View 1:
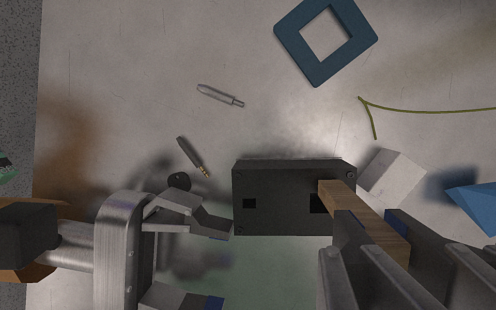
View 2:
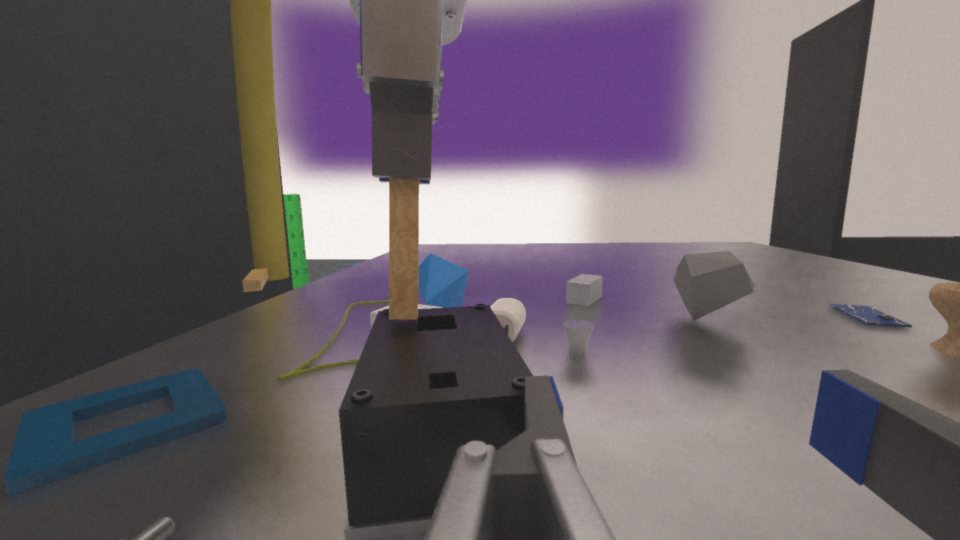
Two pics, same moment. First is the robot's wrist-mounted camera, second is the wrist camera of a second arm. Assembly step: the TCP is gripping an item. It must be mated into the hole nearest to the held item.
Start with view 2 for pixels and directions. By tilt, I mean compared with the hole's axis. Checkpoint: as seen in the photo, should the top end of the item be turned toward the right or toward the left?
left
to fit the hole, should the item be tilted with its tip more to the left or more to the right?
right
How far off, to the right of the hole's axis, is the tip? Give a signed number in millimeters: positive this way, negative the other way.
-14.9
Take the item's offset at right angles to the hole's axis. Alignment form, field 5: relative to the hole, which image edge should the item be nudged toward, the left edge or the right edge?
Right edge
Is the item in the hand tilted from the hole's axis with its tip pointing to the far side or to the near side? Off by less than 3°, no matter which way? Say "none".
none
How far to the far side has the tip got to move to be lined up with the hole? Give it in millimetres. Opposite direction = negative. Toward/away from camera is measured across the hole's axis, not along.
-3.2
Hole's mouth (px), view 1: (323, 203)
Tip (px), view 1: (328, 187)
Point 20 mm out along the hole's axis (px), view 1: (330, 213)
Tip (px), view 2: (404, 314)
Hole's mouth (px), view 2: (436, 322)
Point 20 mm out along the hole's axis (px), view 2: (435, 280)
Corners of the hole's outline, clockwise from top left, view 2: (418, 316), (453, 314), (457, 328), (417, 331)
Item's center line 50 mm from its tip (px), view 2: (404, 207)
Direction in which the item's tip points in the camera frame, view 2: [-0.03, 0.99, 0.15]
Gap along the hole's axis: 3.7 mm
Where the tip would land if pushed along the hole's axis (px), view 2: (404, 322)
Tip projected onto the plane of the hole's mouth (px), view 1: (327, 185)
